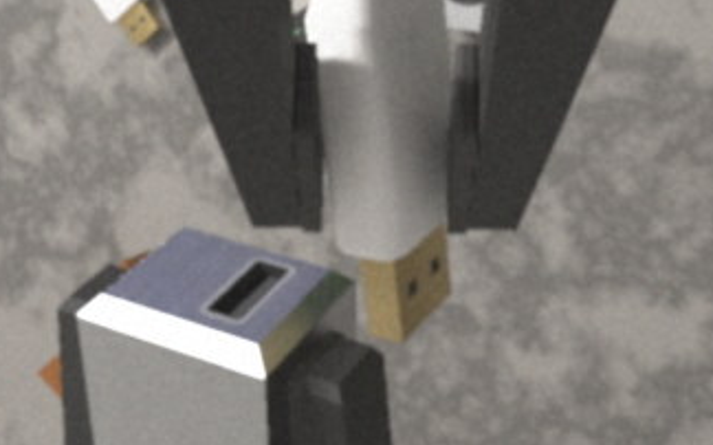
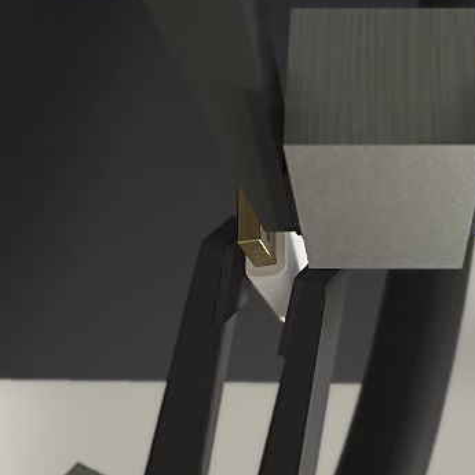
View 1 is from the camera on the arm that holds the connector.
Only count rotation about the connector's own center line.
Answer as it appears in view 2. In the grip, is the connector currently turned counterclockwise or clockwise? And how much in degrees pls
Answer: counterclockwise, 31 degrees
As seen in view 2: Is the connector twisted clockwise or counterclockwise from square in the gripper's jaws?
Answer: counterclockwise
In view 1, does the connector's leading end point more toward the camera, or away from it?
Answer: away
